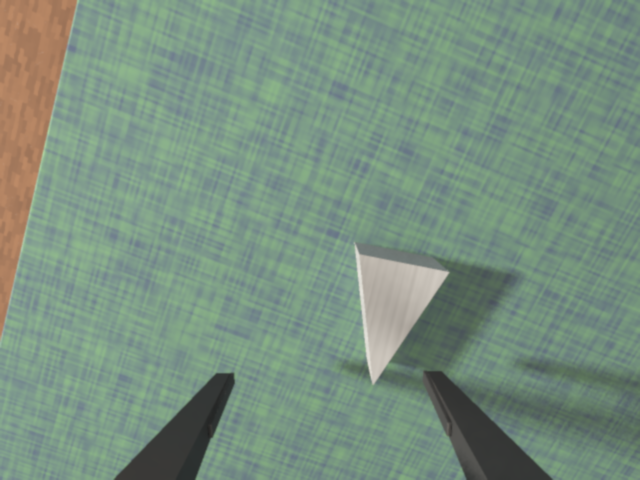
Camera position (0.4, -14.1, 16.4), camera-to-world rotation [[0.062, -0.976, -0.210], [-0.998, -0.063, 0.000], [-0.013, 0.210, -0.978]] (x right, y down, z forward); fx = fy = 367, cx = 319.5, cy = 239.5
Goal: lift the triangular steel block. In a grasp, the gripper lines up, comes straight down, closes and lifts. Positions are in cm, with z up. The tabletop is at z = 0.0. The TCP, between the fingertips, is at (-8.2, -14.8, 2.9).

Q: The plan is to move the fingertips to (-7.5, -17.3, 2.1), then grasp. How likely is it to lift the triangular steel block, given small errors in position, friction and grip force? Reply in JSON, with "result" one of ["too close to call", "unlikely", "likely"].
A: {"result": "too close to call"}
